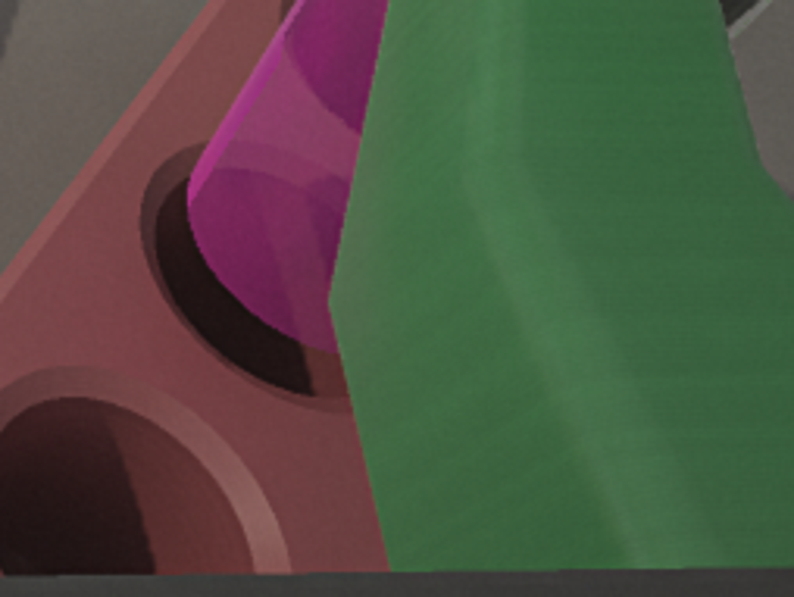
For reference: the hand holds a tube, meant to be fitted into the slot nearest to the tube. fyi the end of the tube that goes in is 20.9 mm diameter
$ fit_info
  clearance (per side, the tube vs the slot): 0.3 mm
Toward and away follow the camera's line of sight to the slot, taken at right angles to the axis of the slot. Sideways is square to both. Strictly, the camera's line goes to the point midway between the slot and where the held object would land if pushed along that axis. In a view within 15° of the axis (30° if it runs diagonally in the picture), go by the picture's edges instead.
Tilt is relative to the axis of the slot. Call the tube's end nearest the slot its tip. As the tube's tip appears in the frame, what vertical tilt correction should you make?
Tip tilted up
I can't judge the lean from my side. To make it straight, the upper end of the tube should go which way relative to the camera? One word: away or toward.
away
